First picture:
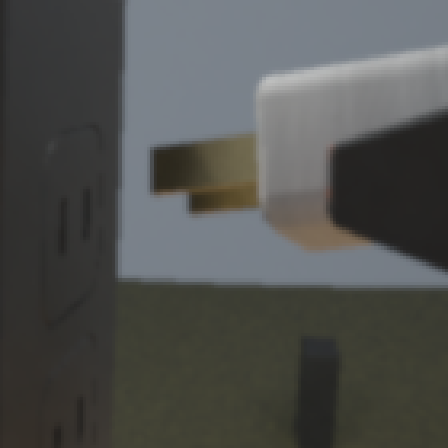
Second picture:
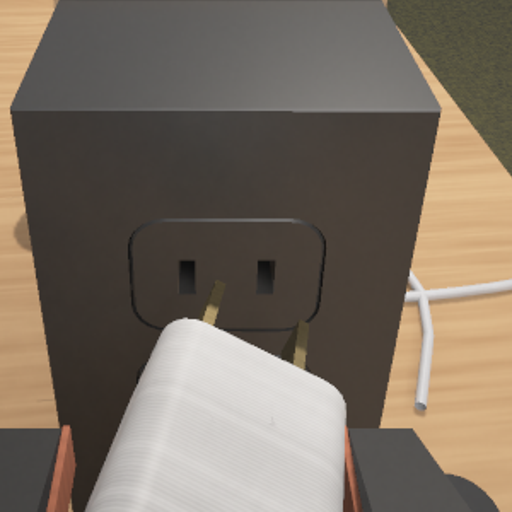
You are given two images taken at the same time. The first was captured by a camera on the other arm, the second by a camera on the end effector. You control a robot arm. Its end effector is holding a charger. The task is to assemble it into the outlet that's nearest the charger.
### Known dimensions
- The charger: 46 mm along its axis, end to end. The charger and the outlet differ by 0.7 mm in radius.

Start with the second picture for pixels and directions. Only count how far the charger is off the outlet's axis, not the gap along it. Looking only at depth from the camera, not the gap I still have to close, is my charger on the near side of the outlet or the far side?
It's on the near side.

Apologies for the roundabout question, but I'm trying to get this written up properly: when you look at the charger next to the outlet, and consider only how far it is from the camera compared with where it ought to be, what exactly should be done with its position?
Move it farther from the camera

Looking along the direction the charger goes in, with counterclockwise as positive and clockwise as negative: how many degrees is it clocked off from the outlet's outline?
-20.2°

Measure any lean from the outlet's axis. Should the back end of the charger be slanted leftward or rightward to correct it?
It should be slanted rightward.

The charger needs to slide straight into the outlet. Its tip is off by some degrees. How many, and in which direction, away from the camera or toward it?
11.3 degrees, away from the camera.

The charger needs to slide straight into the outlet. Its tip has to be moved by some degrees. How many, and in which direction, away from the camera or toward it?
11.3 degrees, toward the camera.

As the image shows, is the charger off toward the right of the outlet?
Yes

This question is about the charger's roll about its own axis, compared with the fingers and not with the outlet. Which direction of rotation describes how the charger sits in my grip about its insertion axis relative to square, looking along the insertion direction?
Clockwise

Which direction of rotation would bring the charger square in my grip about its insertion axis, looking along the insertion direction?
Counterclockwise
